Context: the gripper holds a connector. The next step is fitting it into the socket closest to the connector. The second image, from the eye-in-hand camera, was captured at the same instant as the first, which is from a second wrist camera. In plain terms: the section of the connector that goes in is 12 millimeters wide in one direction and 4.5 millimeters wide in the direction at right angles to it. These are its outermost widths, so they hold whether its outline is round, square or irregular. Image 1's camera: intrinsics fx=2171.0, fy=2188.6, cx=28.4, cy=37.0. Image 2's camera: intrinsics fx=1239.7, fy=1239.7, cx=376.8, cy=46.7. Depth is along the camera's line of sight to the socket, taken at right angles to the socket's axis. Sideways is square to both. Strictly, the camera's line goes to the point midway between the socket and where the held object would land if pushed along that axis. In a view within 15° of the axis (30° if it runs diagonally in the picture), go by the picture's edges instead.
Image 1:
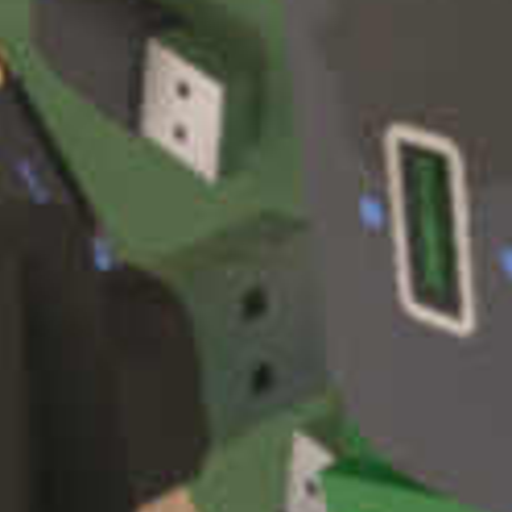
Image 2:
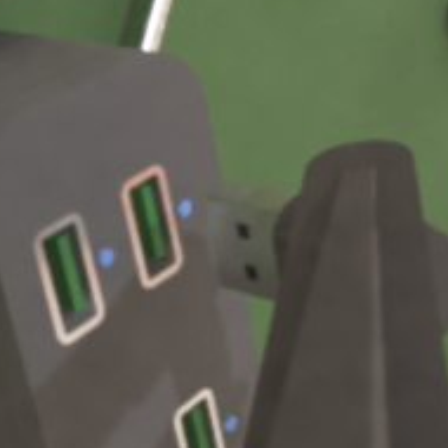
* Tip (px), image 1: (300, 298)
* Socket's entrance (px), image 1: (430, 230)
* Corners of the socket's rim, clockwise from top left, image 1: (396, 136), (450, 153), (464, 323), (411, 302)
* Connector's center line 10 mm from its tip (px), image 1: (183, 356)
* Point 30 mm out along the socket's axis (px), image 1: (82, 405)
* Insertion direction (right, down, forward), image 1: [0.80, -0.30, 0.52]
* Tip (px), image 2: (224, 233)
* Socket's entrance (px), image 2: (152, 227)
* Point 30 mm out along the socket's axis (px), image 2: (346, 277)
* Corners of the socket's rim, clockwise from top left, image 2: (127, 189), (157, 172), (176, 262), (148, 281)
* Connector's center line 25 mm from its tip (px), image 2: (398, 277)
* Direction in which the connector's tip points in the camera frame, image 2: [-0.80, -0.09, 0.60]
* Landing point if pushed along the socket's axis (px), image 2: (157, 216)
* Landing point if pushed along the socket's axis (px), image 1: (419, 237)
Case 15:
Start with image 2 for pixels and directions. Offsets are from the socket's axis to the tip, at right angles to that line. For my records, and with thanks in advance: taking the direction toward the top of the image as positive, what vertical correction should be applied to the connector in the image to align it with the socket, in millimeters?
-1 mm
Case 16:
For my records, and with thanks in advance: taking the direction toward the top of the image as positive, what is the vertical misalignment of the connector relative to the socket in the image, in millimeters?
+1 mm
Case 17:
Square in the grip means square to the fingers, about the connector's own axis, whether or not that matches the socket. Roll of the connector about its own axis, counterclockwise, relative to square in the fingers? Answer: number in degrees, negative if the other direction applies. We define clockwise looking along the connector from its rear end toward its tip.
0
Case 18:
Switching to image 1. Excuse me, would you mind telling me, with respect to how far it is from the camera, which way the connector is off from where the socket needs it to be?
Too far from the camera
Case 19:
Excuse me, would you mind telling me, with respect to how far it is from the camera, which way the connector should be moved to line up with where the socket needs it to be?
Nearer the camera
